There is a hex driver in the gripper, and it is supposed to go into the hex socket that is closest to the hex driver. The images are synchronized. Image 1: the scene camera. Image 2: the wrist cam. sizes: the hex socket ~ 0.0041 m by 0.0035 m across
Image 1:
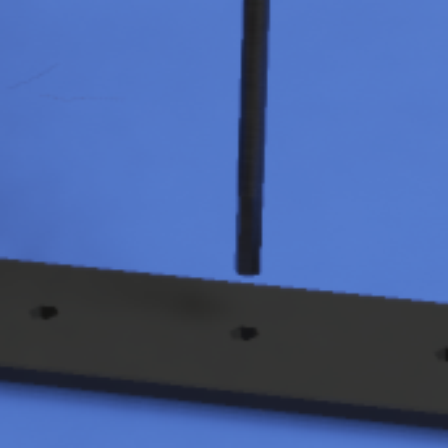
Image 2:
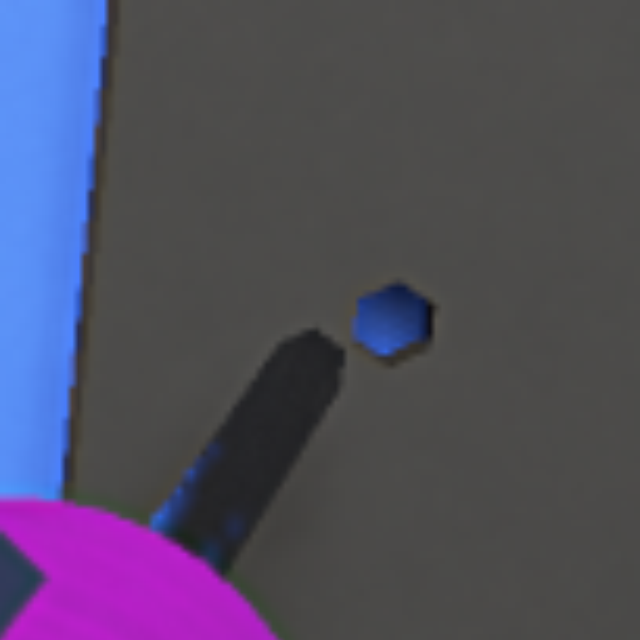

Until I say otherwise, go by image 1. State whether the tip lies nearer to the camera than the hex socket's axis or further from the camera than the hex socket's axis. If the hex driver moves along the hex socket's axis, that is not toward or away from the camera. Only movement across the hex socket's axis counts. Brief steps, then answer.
Image 1: tip at x=247, y=273, hex socket at x=244, y=333
Image 2: tip at x=311, y=363, hex socket at x=394, y=324
Let g be the gap along the axis, d the offset away from image 1's camera, and s the offset to the right in image 1
s ≈ 0.6 mm
In image 1 it looks 7.3 mm out along the axis: 0.89 g + 0.45 d = 7.3
In image 2 it looks -3.9 mm across the axis (right is positive): -0.96 d + 0.3 s = -3.9
Solving: g = 6.1 mm, d = 4.2 mm
Answer: further
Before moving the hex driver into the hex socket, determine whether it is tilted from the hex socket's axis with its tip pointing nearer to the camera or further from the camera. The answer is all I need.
nearer
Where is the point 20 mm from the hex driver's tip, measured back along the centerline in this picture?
x=252, y=115
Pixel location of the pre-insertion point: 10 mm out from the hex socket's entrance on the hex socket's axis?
x=242, y=260
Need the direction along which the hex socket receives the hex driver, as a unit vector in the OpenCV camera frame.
[0.06, 0.87, 0.49]
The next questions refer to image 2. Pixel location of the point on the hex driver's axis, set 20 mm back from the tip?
x=235, y=479
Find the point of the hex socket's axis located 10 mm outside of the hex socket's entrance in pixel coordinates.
x=422, y=378
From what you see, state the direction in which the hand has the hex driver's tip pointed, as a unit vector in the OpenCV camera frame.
[0.26, -0.32, 0.91]
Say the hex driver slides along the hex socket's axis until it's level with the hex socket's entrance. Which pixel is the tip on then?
x=297, y=332
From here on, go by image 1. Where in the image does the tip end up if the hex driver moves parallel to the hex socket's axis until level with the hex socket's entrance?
x=248, y=317
